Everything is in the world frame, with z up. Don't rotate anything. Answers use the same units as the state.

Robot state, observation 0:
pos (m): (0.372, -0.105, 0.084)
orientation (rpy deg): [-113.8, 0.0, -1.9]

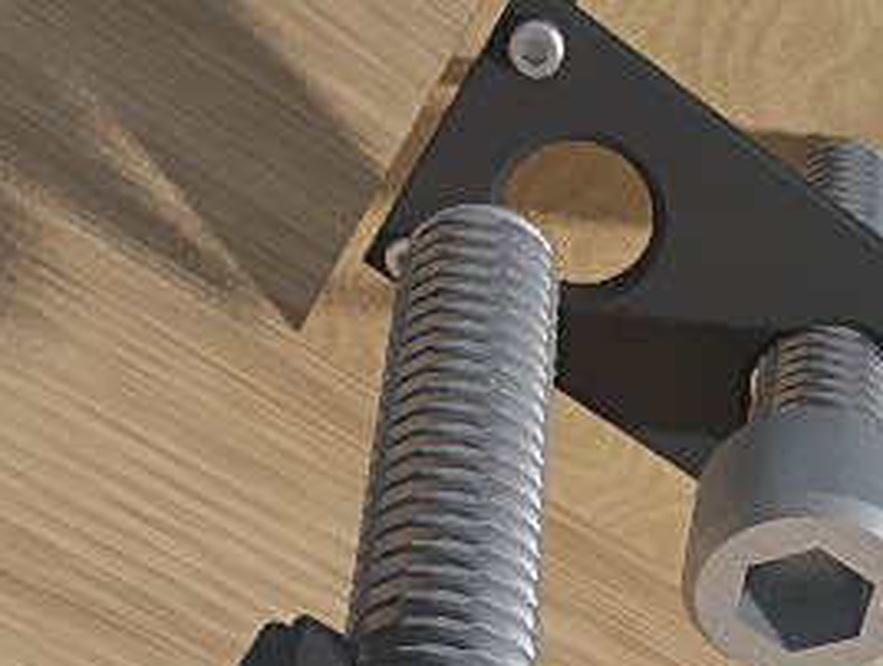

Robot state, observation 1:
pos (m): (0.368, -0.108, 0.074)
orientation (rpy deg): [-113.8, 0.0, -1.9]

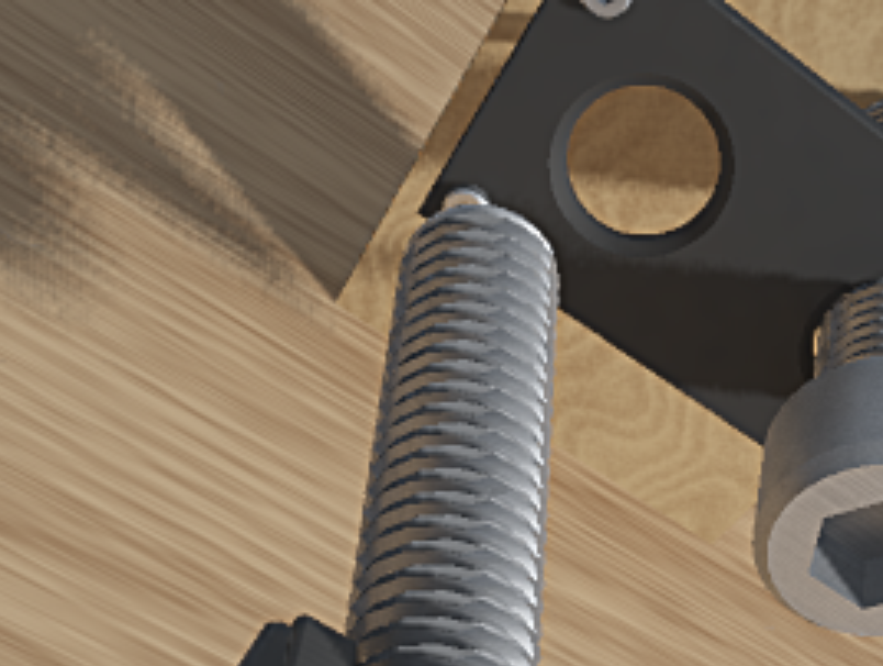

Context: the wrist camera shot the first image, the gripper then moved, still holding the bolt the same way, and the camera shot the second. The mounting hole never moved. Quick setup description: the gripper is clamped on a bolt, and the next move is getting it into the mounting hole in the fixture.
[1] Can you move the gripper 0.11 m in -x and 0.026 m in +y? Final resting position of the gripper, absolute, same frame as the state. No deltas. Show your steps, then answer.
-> Now at (0.368, -0.108, 0.074)
Move by (-0.110, 0.026, 0.000)
x: 0.368 - 0.110 = 0.258
y: -0.108 + 0.026 = -0.082
z: 0.074 + 0.000 = 0.074
Final answer: (0.258, -0.082, 0.074)
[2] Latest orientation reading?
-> [-113.8, 0.0, -1.9]
